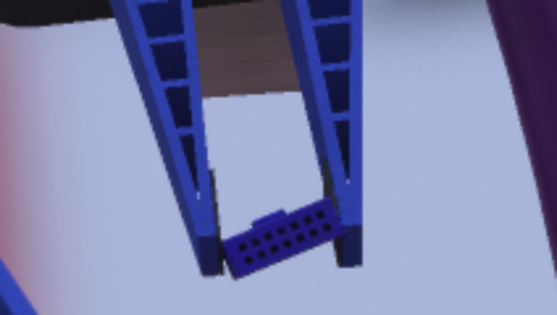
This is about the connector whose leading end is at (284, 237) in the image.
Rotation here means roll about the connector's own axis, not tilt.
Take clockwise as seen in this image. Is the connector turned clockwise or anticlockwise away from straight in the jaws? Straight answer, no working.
anticlockwise
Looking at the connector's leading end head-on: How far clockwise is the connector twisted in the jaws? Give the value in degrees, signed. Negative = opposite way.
-19
